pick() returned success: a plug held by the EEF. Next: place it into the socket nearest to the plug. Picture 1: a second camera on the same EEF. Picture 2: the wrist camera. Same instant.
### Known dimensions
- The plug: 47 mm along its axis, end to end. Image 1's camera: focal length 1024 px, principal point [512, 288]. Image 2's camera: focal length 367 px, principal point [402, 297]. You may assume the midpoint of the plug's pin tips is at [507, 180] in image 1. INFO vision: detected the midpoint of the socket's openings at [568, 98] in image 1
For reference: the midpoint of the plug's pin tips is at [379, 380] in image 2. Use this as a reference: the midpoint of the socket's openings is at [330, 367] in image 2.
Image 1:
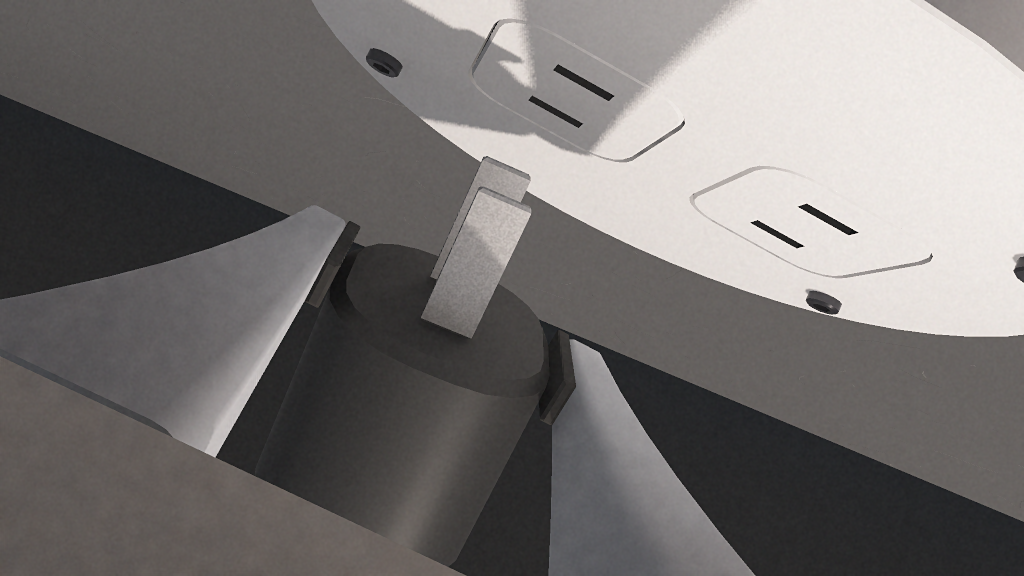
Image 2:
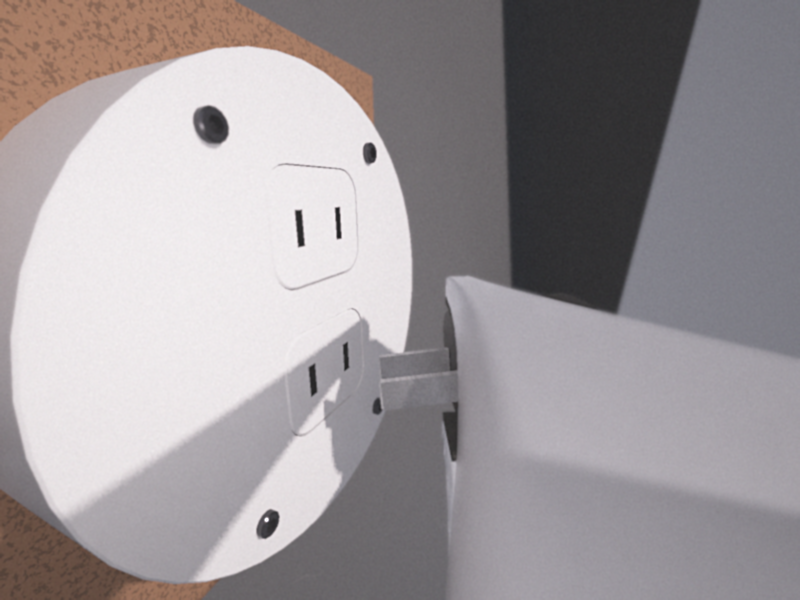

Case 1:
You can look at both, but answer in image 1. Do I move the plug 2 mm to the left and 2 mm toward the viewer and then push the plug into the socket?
No. That move goes the wrong way. Tilt the plug's rear end 30° toward the viewer, pivoting on its leading end. Shift the plug 2 mm to the right and 2 mm toward the viewer. Then guide it straight in.
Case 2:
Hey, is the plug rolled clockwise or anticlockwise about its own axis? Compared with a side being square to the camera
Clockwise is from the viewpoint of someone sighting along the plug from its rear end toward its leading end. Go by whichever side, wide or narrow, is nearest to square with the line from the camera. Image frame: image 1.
clockwise
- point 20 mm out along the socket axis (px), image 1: [492, 251]
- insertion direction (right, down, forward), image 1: [0.44, -0.89, 0.16]
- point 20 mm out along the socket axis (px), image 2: [410, 385]
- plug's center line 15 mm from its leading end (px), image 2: [446, 373]
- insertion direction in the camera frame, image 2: [-0.91, -0.11, 0.41]
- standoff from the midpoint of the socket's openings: 12 mm
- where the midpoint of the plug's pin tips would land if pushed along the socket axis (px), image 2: [336, 371]
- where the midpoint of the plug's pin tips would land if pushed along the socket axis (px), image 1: [550, 94]
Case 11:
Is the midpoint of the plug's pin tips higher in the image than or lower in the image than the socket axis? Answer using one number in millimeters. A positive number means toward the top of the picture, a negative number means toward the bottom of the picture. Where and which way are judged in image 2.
-1
